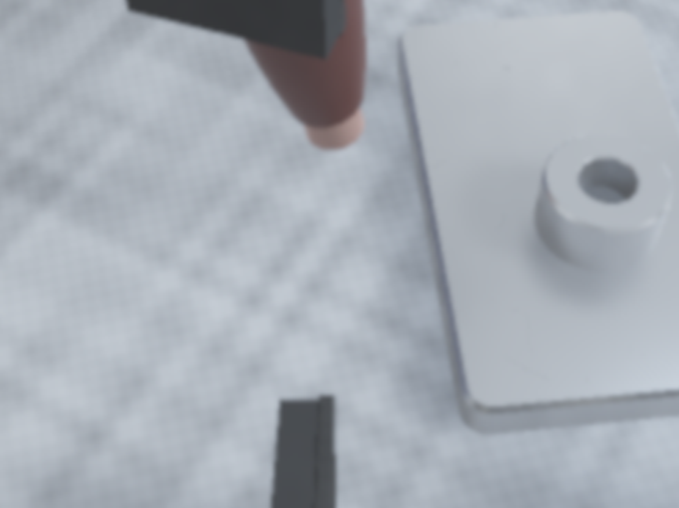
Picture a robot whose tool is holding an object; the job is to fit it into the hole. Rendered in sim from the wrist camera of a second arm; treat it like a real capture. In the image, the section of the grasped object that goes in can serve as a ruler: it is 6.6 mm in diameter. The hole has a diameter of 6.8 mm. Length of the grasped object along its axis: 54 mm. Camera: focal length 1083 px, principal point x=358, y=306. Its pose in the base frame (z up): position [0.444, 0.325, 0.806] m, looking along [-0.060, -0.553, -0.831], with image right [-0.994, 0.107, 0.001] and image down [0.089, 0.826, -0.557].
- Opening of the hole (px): x=608, y=179
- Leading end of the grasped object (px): x=335, y=128
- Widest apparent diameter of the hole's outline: 61 px
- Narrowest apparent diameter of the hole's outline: 45 px
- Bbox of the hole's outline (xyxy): [578, 157, 638, 202]
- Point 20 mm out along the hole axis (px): x=646, y=47
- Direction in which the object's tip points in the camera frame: [0.17, 0.51, 0.85]
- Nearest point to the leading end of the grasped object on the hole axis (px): x=617, y=147
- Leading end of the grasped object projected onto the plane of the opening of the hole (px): x=336, y=160

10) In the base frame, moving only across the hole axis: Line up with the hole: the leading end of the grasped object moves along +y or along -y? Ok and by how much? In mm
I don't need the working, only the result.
+y, 6 mm

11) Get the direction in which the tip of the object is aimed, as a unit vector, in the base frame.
[-0.18, -0.03, -0.98]

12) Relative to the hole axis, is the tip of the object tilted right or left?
Right

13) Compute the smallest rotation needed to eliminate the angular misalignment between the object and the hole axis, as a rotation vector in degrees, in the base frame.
[2, -10, 0]

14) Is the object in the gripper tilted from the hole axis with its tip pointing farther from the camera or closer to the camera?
Farther

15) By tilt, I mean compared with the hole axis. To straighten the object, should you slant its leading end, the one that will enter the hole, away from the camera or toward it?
toward
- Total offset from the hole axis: 31 mm
